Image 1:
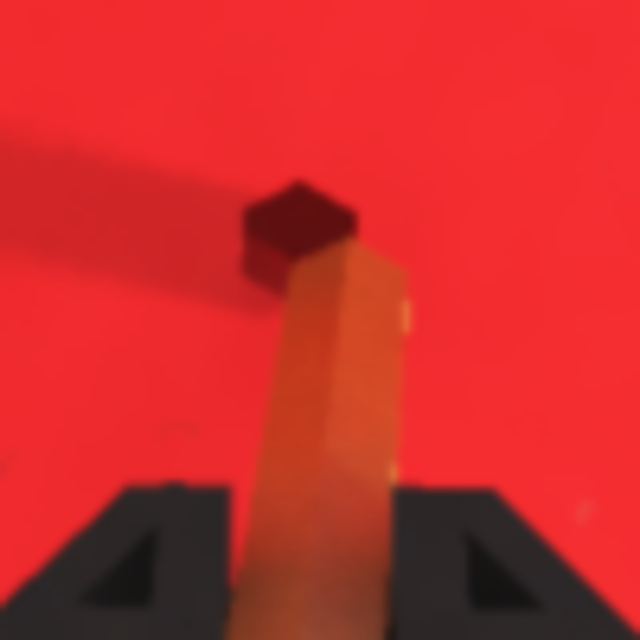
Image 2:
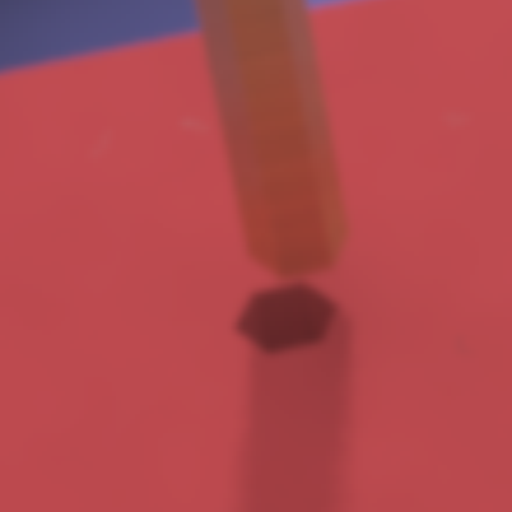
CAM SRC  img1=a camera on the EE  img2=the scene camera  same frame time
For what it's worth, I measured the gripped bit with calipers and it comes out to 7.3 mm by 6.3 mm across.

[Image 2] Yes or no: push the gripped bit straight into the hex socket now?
No. Tilt the gripped bit's tail end 2° to the far side, pivoting on its tip. Shift the gripped bit 1.8 mm left and 3.0 mm to the near side. Then push it straight in.

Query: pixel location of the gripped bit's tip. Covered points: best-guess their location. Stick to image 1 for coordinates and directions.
[348, 297]

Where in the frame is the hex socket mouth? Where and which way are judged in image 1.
[298, 243]

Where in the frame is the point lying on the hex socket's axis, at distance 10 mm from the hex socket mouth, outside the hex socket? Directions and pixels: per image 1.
[296, 299]

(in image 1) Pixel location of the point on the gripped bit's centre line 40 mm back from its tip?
[315, 583]

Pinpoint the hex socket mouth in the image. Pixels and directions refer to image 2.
[286, 317]

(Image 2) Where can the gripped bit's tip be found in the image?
[299, 248]

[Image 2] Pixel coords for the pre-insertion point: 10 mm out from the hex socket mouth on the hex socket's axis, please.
[266, 213]

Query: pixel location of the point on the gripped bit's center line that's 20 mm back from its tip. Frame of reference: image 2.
[258, 41]

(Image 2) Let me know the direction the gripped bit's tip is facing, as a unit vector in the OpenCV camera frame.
[0.01, 0.66, 0.75]

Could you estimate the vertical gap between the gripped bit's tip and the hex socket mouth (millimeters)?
3.5 mm

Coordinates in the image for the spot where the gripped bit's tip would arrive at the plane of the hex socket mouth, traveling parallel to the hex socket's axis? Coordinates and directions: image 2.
[306, 284]

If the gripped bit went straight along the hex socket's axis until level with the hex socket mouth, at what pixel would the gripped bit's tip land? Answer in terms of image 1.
[348, 278]
